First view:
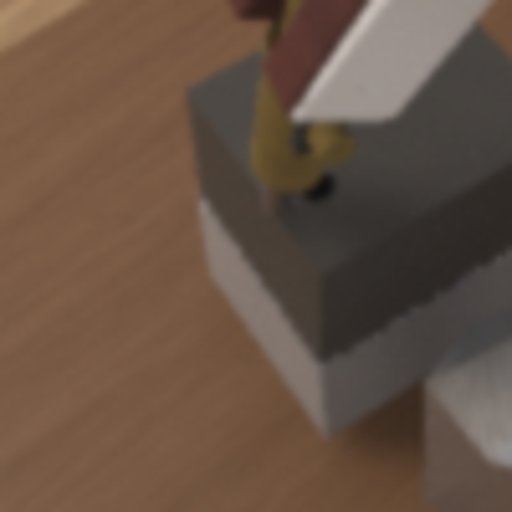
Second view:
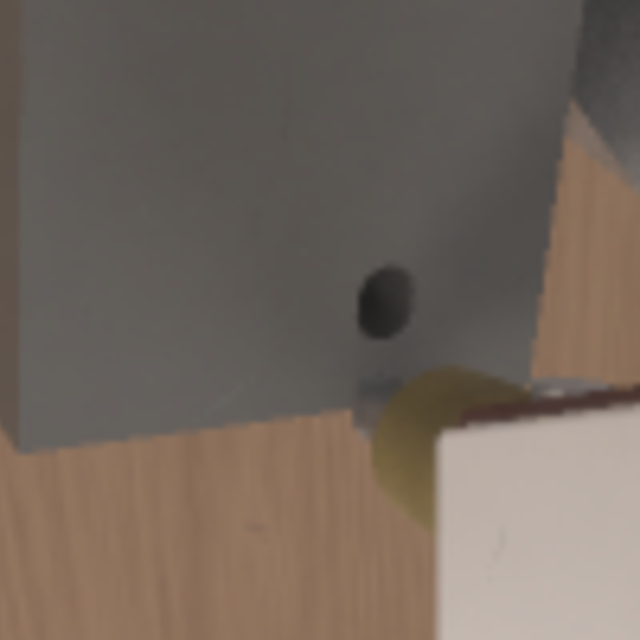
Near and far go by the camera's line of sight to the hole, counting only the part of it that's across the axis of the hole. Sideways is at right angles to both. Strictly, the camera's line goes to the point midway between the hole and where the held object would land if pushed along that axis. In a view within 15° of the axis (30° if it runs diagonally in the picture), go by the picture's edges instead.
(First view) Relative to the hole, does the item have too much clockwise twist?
Yes.

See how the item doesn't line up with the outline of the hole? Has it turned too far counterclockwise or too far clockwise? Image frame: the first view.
clockwise

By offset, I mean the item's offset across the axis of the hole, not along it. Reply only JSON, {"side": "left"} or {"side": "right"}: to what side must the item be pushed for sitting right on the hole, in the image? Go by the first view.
{"side": "right"}

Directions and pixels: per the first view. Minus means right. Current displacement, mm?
8.0 mm

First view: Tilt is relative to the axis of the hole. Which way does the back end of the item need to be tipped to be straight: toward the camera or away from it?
The back end needs to be tipped toward the camera.

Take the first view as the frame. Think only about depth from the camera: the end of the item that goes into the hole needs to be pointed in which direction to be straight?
Away from the camera

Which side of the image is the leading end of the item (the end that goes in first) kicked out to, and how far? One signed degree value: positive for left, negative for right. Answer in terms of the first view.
10°

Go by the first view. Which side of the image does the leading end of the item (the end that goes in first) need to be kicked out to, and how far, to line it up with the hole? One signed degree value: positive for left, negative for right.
-10°

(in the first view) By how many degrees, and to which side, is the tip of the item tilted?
10° to the left

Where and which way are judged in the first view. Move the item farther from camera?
Yes
